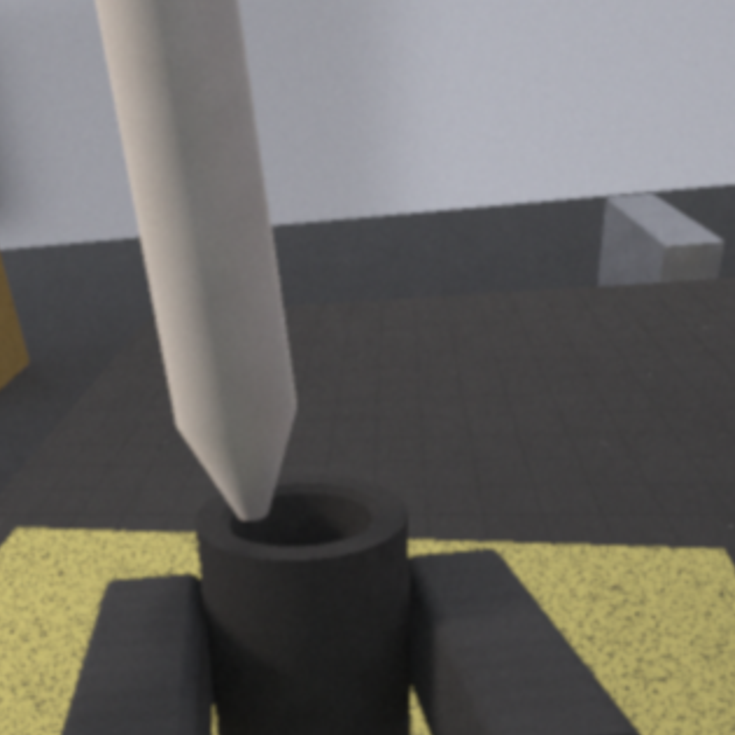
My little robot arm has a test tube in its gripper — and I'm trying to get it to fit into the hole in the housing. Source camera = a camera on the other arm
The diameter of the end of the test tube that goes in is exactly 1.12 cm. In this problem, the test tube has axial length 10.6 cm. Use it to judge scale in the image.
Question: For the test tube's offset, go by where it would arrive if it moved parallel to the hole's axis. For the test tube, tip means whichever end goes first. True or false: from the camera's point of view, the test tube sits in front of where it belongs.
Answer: True
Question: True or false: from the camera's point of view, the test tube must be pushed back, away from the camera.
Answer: True
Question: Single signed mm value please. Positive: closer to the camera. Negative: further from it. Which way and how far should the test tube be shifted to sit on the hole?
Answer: -5.1
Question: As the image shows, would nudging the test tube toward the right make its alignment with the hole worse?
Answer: No
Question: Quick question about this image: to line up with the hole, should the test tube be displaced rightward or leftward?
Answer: It should be displaced rightward.
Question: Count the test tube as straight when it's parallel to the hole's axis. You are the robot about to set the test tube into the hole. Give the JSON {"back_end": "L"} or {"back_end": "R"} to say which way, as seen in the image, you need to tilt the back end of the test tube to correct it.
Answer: {"back_end": "R"}
